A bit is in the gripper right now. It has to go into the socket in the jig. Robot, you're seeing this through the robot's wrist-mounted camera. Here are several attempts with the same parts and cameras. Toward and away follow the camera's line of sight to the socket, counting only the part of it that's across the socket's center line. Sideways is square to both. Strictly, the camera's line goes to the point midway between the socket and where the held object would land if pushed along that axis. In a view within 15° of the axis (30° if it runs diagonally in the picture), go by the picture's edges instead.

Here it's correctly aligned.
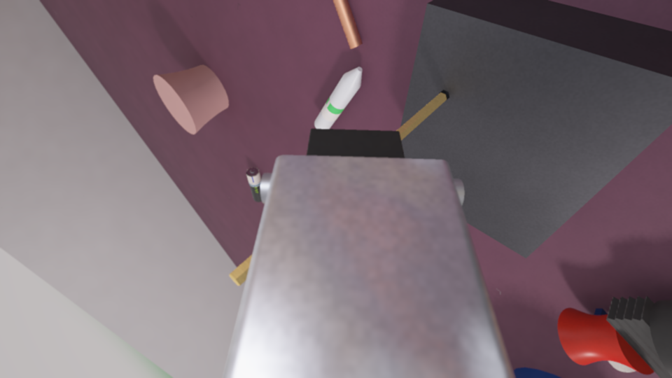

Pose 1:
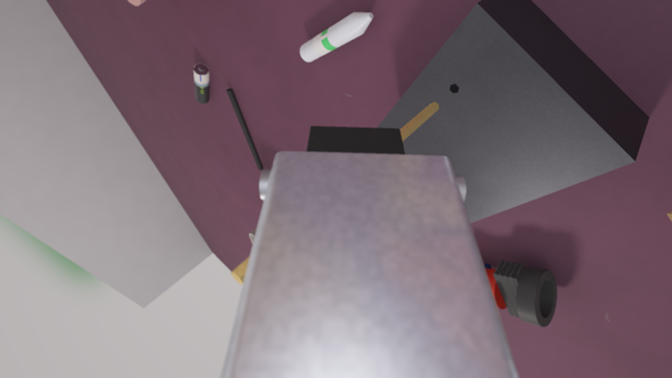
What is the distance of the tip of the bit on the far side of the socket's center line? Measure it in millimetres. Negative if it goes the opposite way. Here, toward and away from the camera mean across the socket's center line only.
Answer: 0.1
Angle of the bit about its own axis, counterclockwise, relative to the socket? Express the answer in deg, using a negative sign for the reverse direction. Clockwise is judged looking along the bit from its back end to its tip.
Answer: 16.1
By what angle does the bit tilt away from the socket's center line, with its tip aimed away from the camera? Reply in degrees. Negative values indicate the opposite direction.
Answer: 5.1

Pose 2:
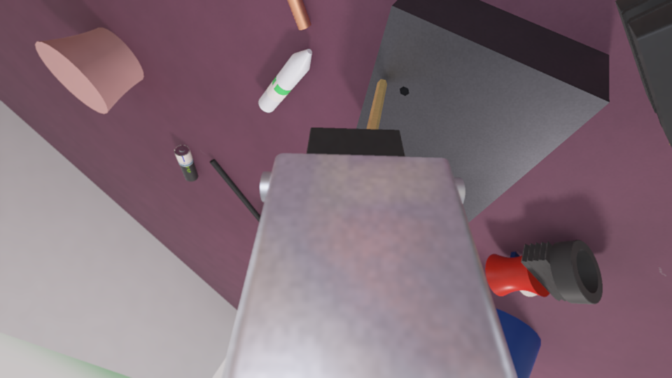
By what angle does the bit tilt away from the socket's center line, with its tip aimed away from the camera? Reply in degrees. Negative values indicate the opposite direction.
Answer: 10.5

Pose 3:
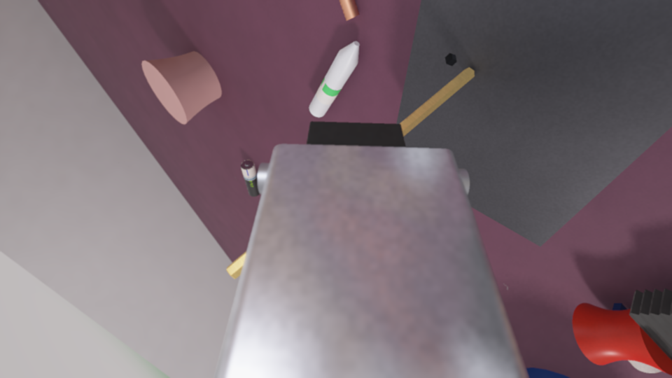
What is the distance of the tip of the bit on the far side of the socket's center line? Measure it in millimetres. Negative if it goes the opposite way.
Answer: -2.6
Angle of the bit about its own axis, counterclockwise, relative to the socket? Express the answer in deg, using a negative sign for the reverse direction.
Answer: -10.4
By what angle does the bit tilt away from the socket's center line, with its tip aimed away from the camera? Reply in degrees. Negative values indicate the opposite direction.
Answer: -16.5
